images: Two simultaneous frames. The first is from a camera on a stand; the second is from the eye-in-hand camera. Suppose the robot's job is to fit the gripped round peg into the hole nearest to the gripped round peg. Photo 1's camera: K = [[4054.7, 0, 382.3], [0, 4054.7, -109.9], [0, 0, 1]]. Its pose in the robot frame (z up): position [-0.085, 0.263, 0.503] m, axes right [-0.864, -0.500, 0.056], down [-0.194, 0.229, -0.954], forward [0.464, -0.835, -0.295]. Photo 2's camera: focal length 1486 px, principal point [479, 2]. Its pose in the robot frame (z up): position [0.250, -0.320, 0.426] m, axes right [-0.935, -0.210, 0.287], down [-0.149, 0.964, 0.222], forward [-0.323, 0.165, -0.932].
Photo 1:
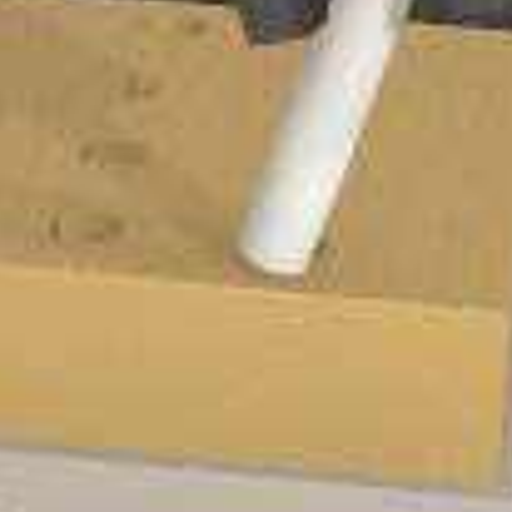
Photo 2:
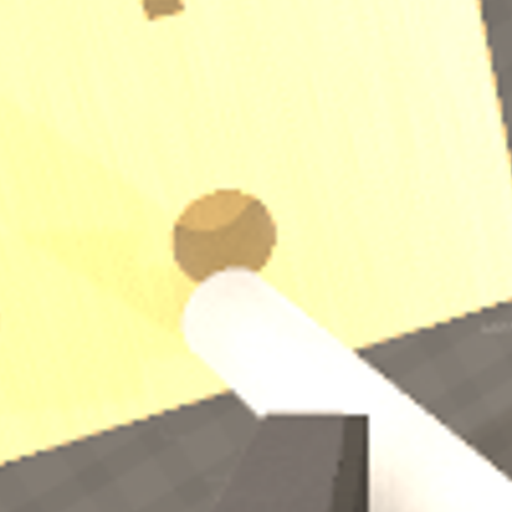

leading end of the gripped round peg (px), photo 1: [272, 253]
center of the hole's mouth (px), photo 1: [291, 245]
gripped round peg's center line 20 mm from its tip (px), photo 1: [314, 147]
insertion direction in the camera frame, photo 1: [-0.06, 0.95, 0.29]
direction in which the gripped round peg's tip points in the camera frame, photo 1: [-0.33, 0.86, 0.38]
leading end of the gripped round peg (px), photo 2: [227, 314]
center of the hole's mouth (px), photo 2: [224, 238]
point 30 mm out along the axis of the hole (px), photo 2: [262, 348]
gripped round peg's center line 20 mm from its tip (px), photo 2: [305, 384]
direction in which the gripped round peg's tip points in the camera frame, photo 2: [-0.56, -0.21, 0.80]
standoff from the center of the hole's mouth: 1.9 mm
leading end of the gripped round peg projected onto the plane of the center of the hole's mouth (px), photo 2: [225, 308]
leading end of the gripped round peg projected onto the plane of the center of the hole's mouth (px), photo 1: [272, 264]
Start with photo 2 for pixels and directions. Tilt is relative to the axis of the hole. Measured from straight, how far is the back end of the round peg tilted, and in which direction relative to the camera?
5°, away from the camera
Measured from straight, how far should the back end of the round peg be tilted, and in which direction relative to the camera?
5°, toward the camera
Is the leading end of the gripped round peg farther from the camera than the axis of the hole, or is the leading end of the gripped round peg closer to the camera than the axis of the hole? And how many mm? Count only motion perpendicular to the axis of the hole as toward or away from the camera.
8.6 mm farther
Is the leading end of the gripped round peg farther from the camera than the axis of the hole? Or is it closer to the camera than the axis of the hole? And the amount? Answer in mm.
8.6 mm farther
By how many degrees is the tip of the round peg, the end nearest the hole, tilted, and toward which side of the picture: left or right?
17° to the left
